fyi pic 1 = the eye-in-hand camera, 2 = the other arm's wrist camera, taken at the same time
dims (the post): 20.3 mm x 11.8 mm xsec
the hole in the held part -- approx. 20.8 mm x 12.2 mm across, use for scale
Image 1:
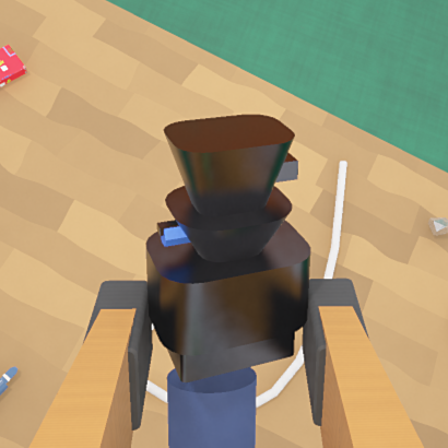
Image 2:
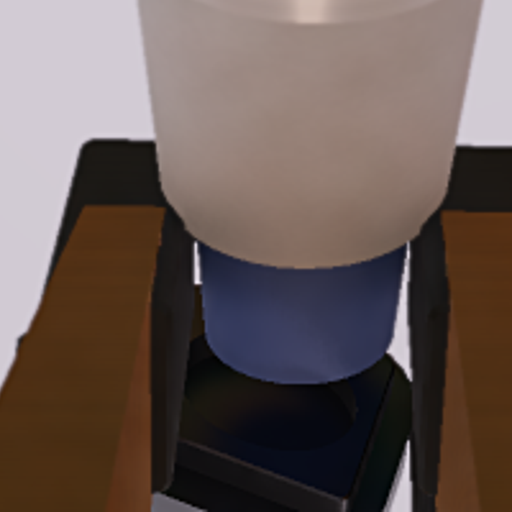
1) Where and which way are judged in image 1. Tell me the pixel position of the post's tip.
(211, 376)

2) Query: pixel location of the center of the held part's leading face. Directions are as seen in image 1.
(227, 346)

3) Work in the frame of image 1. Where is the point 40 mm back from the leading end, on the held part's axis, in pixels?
(228, 178)

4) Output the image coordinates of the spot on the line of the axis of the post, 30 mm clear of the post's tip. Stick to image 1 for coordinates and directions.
(211, 256)

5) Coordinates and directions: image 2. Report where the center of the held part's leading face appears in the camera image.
(266, 387)

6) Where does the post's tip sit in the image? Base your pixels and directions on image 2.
(300, 328)

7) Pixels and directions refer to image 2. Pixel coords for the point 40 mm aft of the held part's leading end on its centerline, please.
(266, 498)

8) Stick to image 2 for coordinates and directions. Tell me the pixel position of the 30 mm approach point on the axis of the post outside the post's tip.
(297, 413)

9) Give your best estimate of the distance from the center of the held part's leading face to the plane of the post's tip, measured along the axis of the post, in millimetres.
9.8 mm

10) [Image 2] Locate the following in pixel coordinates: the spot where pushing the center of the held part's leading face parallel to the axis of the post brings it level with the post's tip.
(265, 358)

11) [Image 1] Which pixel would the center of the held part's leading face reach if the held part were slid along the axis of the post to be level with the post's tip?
(227, 384)

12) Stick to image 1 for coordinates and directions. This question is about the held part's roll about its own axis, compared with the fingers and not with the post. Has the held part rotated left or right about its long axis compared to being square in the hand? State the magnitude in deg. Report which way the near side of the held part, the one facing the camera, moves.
right, 19.4 degrees

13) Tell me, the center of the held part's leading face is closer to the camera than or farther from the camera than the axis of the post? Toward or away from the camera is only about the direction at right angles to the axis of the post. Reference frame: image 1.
closer

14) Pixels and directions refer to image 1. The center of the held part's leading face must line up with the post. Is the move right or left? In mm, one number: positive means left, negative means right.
3.5

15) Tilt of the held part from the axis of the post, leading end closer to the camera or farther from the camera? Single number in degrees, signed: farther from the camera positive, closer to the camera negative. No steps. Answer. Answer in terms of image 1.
2.1

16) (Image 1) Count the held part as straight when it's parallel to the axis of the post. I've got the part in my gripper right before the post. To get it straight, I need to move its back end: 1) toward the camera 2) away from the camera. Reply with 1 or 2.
2

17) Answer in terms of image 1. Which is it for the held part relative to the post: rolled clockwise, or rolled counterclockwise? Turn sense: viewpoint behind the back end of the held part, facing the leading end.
counterclockwise

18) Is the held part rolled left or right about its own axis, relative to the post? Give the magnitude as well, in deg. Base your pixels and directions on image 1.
right, 19.4 degrees
